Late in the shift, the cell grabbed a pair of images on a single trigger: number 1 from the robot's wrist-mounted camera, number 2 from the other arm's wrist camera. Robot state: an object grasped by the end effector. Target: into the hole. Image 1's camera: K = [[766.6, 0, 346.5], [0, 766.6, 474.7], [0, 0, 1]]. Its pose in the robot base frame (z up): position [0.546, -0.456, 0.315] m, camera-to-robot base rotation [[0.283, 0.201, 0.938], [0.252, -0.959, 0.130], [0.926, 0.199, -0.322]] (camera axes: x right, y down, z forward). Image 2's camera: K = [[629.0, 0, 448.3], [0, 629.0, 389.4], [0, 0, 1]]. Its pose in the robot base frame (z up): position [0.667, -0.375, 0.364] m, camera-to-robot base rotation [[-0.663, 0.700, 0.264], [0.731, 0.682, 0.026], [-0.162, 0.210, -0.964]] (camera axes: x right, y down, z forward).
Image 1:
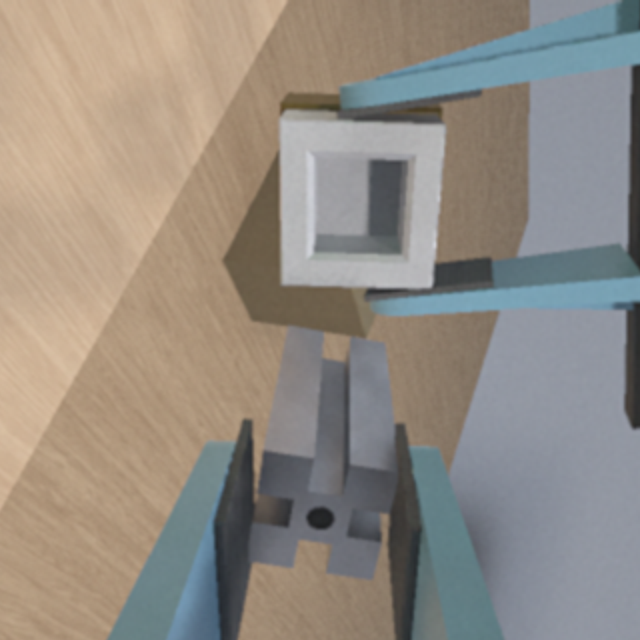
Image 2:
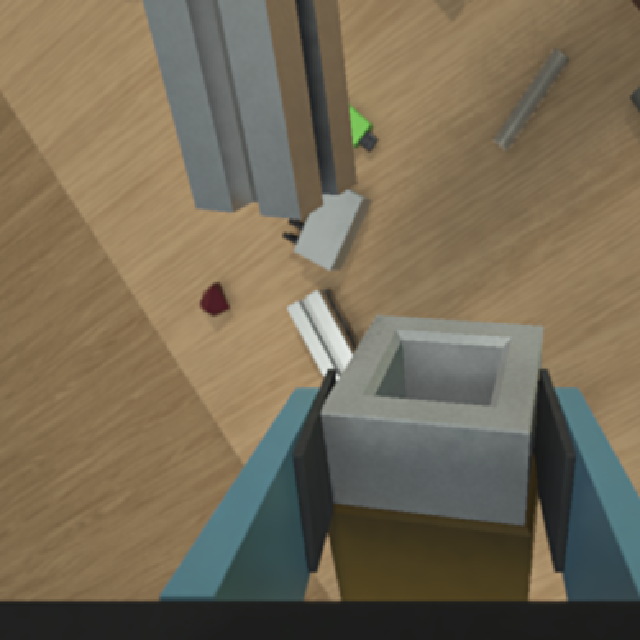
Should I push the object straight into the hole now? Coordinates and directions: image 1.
Not yet. Turn the object 9° anticlockwise, as seen from its back end. Move the object 6 mm to the right and 29 mm toward the viewer. Then slide it straight in.
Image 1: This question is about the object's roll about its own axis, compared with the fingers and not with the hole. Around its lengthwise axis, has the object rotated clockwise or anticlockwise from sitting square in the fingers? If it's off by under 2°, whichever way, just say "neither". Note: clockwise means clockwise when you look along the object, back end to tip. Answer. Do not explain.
clockwise
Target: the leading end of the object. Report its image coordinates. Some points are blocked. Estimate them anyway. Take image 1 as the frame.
x=328, y=378
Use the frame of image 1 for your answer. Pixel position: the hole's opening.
x=359, y=209
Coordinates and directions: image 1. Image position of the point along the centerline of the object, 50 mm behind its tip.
x=321, y=507
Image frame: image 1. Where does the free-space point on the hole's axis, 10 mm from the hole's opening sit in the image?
x=360, y=218
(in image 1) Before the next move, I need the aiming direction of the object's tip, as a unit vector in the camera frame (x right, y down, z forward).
[0.00, -0.50, 0.86]
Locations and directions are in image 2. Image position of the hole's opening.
x=441, y=364
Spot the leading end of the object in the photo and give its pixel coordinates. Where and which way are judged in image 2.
x=280, y=195
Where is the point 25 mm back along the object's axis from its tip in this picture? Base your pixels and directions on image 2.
x=251, y=31
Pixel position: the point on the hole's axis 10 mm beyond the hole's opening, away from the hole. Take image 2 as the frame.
x=439, y=316
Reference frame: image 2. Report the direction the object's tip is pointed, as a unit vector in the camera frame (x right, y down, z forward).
[0.03, 0.82, 0.57]
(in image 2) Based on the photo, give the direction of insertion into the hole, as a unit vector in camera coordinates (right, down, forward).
[0.03, 0.82, 0.57]
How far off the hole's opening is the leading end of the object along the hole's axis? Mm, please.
29 mm
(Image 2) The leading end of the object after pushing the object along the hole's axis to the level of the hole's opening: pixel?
x=305, y=338
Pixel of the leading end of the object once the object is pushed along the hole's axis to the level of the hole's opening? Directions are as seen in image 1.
x=331, y=332
